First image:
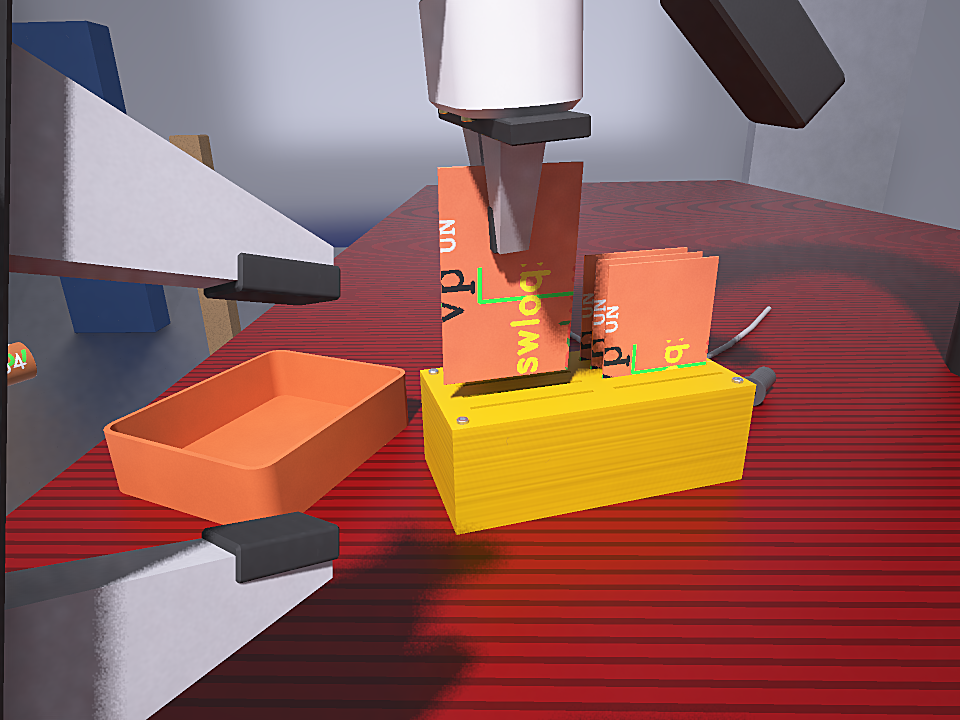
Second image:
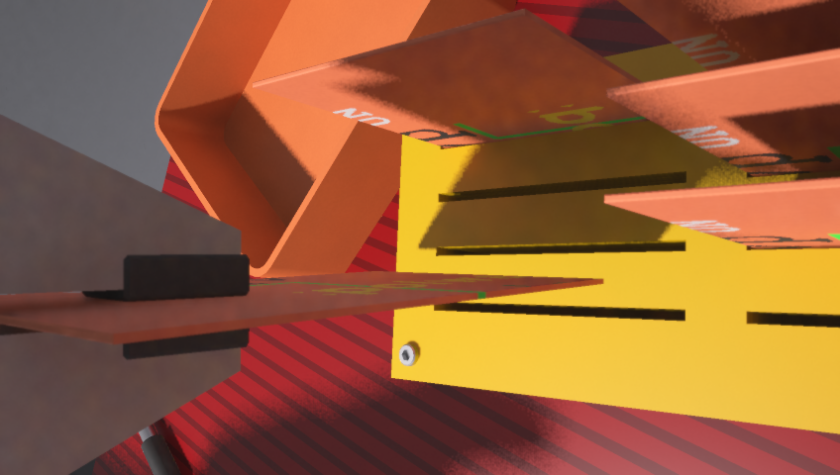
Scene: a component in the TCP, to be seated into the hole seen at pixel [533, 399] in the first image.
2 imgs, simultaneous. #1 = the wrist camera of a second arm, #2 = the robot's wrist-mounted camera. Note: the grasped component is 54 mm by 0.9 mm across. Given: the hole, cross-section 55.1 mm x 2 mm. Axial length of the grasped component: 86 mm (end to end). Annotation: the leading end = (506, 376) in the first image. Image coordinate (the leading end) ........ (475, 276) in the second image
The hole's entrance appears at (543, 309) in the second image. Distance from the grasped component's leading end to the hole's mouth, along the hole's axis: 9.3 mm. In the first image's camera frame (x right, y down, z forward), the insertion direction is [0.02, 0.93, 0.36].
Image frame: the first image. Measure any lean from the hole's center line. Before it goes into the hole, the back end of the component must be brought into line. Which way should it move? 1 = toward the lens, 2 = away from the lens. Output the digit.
2
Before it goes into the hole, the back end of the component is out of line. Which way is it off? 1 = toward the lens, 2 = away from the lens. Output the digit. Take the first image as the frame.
1
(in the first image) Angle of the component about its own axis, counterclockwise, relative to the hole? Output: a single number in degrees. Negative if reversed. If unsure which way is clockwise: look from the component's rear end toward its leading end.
-1.4
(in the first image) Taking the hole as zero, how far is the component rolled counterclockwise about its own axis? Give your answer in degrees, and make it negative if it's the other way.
-1.4
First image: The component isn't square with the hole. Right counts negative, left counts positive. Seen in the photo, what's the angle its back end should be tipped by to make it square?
1.6°
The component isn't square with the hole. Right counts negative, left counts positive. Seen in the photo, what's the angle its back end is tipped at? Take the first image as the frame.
-1.6°
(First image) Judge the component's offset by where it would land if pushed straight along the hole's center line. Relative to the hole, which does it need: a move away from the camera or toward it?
toward
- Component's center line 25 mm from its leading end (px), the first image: (508, 322)
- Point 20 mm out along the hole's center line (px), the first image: (534, 354)
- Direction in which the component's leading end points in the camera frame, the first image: [0.00, 0.89, 0.46]
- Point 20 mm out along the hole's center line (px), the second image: (483, 306)
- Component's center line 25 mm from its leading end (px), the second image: (386, 284)
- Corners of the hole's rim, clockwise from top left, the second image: (435, 301), (683, 309), (683, 321), (435, 310)
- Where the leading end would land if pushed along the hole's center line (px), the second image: (502, 279)
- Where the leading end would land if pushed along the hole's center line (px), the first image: (506, 397)
